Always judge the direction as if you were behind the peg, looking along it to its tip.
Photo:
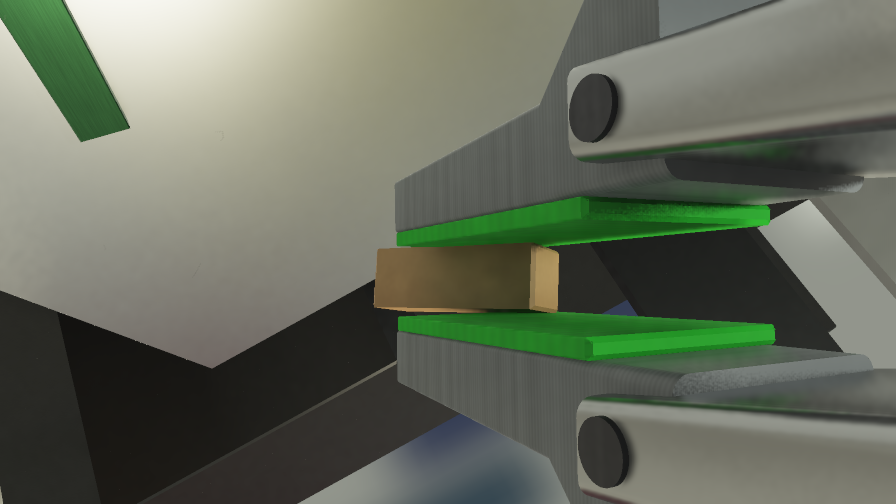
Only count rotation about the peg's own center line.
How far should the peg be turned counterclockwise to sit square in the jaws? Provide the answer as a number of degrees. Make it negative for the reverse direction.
7

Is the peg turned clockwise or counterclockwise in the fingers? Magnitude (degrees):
clockwise, 7°
